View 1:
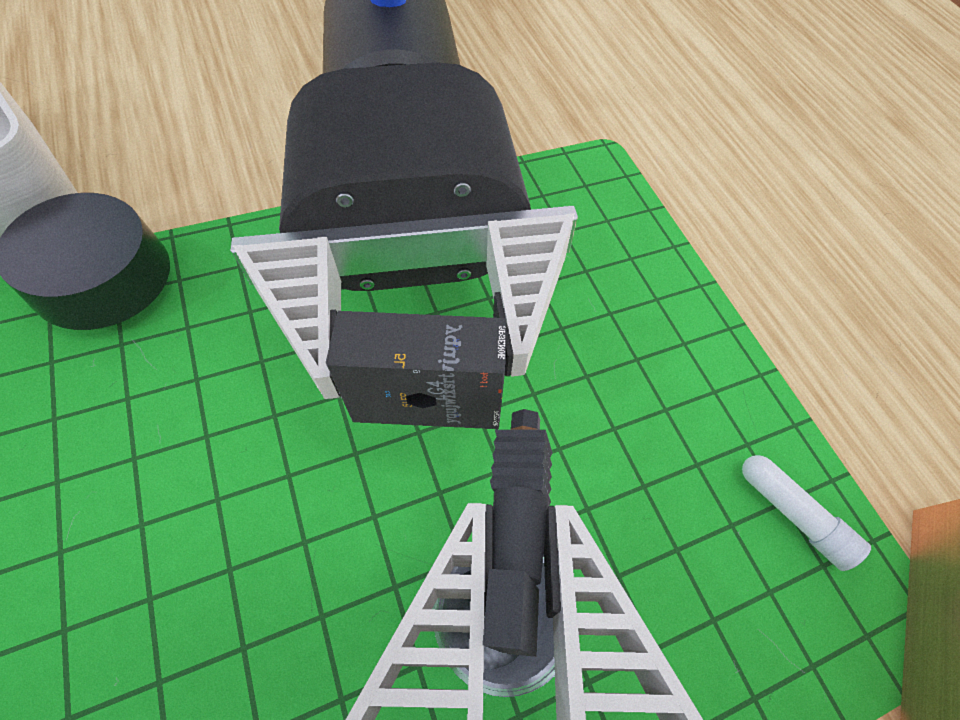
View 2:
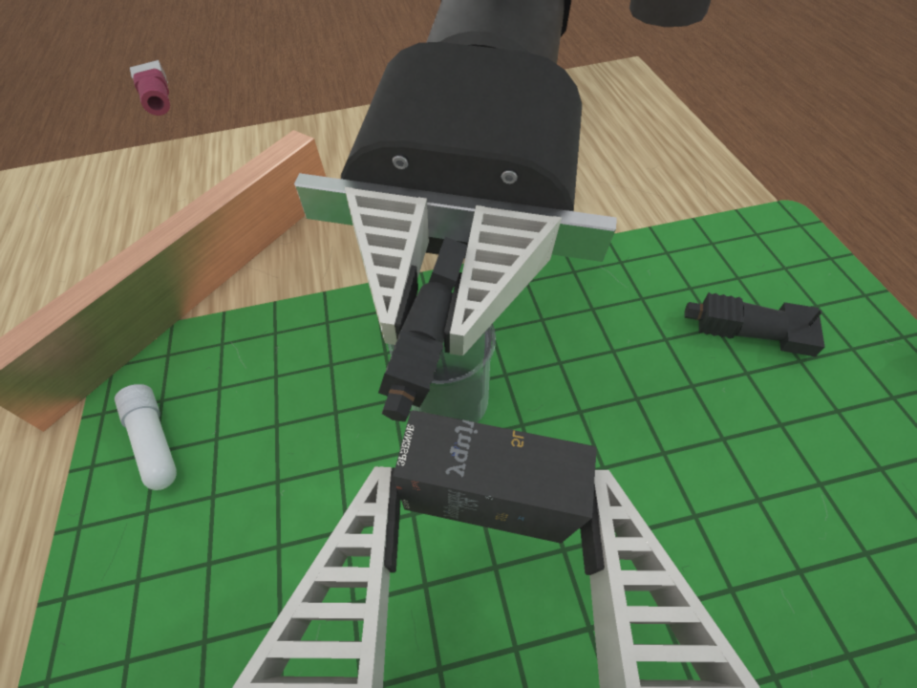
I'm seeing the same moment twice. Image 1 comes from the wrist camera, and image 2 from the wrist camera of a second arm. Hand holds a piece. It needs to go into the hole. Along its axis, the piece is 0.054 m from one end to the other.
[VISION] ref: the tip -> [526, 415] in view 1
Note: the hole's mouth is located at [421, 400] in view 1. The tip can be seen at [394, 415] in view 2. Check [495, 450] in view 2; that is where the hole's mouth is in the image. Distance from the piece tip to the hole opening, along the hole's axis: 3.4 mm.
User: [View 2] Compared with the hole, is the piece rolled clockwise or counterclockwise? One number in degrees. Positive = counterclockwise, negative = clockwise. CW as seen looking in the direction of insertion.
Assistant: 14
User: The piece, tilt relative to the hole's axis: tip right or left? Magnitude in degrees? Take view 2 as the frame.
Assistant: left, 3°
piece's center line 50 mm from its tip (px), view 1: [512, 630]
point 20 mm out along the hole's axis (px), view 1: [412, 473]
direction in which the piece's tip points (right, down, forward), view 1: [0.10, -0.85, 0.52]
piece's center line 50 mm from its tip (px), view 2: [444, 271]
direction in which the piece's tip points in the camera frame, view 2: [-0.25, 0.83, -0.49]
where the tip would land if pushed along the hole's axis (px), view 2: [390, 427]
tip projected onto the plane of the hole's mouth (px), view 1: [526, 403]
